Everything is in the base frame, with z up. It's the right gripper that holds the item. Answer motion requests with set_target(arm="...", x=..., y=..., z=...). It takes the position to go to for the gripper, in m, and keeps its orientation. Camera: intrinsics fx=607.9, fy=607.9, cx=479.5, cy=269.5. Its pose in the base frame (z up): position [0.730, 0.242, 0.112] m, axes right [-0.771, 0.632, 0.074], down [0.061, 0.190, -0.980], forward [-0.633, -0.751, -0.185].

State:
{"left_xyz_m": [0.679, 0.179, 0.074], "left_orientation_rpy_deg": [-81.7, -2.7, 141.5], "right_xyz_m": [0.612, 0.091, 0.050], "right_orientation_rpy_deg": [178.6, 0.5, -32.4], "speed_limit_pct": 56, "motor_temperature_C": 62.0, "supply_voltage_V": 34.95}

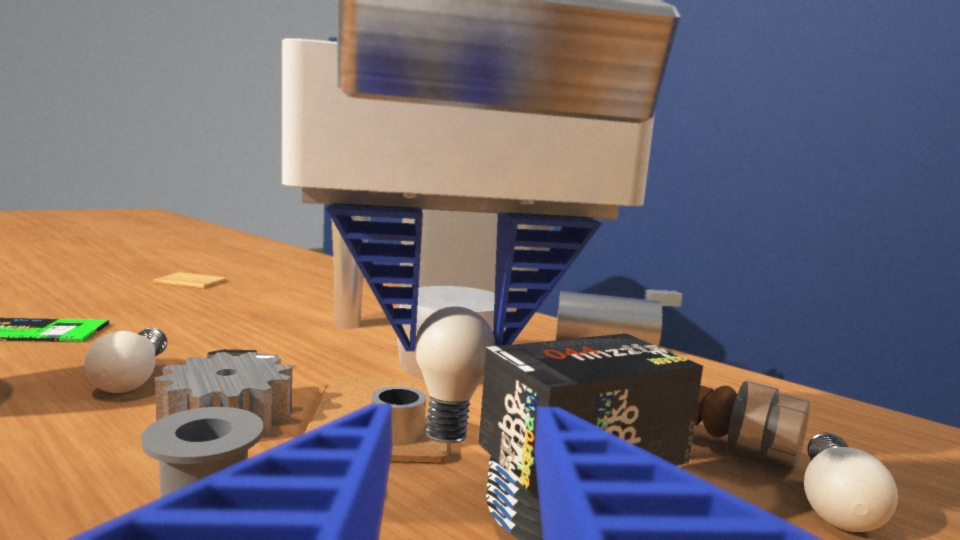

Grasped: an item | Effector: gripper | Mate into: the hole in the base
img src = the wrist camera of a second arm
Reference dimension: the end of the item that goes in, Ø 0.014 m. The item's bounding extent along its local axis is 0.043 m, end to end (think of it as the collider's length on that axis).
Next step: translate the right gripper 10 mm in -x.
set_target(arm="right", x=0.602, y=0.091, z=0.050)

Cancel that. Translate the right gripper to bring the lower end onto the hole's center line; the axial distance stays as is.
set_target(arm="right", x=0.607, y=0.054, z=0.050)
